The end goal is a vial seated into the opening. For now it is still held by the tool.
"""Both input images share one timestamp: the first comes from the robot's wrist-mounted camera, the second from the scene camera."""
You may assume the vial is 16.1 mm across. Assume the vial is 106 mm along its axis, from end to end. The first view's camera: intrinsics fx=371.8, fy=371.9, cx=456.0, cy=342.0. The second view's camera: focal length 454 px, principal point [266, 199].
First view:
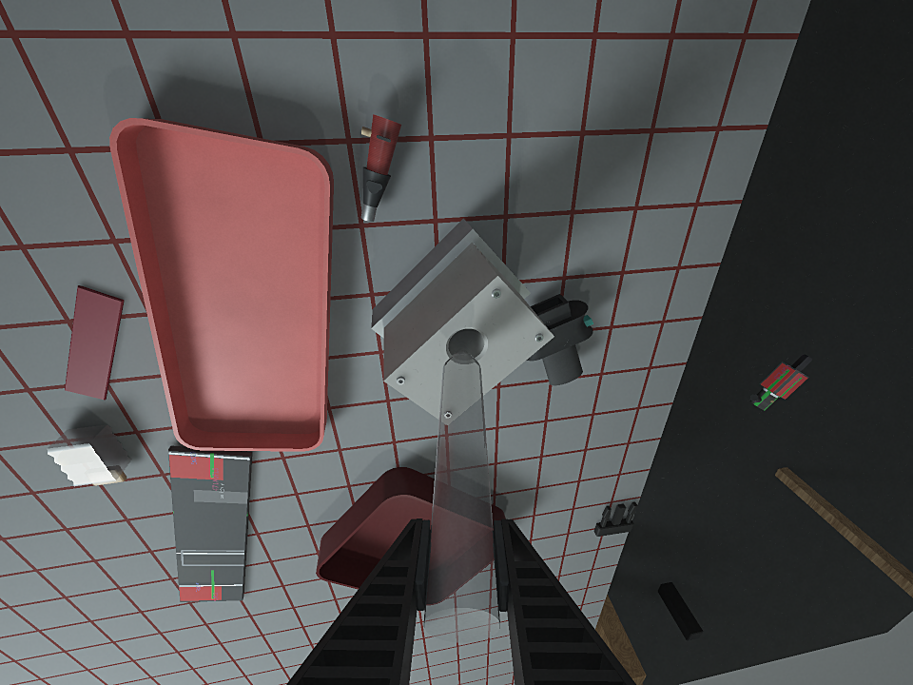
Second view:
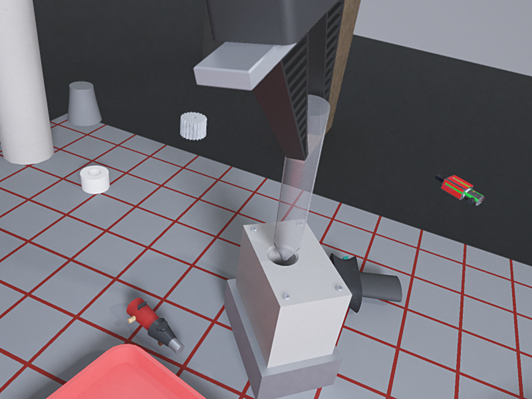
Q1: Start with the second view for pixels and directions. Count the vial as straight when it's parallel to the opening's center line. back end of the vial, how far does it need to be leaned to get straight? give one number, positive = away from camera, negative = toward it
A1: +10°

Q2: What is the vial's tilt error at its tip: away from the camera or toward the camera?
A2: The tip is off by 10° away from the camera.

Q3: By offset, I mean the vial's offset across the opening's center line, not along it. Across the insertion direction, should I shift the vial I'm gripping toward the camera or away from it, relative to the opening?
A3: I should shift it away from the camera.

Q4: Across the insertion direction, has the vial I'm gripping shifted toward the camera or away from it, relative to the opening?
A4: It has shifted toward the camera.

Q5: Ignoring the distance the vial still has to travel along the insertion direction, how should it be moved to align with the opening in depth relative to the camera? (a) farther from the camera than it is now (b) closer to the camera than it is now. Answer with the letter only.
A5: a

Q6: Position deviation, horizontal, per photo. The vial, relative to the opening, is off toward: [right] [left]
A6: Right

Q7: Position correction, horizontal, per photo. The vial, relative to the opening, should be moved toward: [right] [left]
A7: Left
